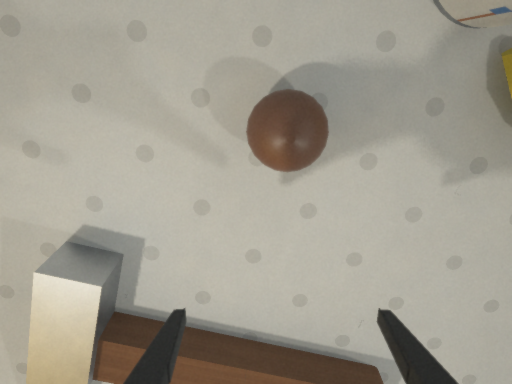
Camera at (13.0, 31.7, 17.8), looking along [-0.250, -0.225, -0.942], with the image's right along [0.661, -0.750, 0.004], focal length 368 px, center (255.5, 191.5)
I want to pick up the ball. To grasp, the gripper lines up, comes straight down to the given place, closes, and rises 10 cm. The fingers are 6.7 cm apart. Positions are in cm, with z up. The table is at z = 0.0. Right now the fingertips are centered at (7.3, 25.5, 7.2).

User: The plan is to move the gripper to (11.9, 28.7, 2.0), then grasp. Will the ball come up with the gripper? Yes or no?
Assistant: Yes

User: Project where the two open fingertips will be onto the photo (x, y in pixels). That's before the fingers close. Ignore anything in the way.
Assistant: (213, 129) and (368, 130)

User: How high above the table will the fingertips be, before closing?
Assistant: 2.0 cm

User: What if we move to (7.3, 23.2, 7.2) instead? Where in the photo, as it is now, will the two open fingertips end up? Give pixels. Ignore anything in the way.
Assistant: (236, 349) and (419, 349)

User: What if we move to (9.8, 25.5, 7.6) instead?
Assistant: (230, 275) and (438, 276)

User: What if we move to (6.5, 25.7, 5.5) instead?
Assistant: (177, 297) and (345, 297)

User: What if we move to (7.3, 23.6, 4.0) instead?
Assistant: (232, 290) and (383, 291)

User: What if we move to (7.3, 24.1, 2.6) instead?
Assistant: (226, 268) and (367, 268)

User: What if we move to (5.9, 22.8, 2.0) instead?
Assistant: (228, 295) and (360, 296)

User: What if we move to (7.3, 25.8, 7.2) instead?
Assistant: (177, 308) and (370, 309)
